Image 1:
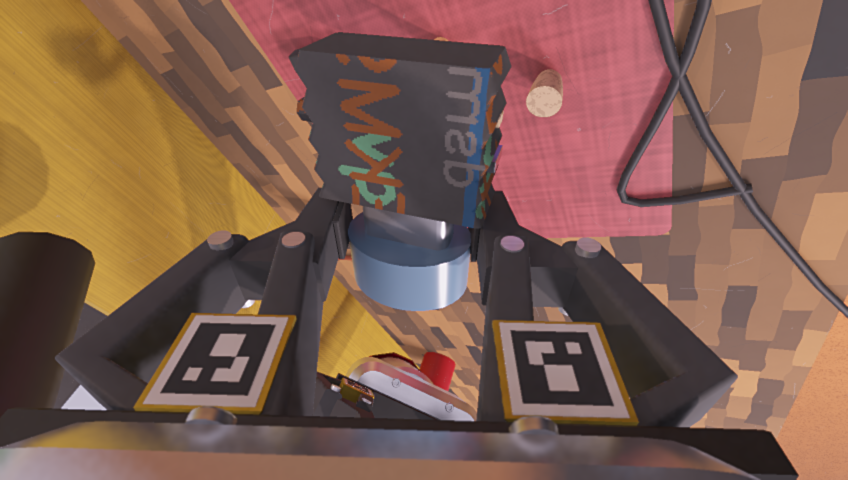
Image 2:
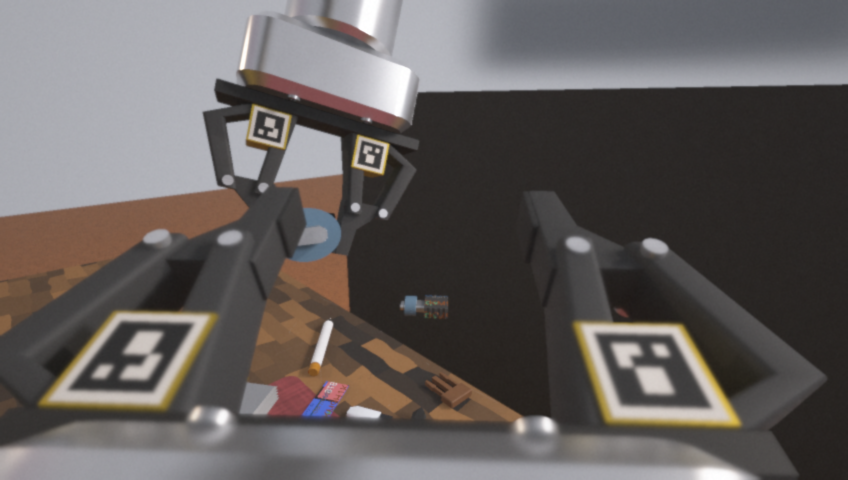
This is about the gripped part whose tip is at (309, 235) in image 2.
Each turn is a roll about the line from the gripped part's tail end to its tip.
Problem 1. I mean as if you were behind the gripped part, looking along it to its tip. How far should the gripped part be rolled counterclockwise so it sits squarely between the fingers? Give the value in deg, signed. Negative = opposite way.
16.9
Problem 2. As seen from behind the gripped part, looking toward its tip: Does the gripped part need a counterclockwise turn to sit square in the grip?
yes
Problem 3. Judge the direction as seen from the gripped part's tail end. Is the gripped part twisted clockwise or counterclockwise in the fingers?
clockwise
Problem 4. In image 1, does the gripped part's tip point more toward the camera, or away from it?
away
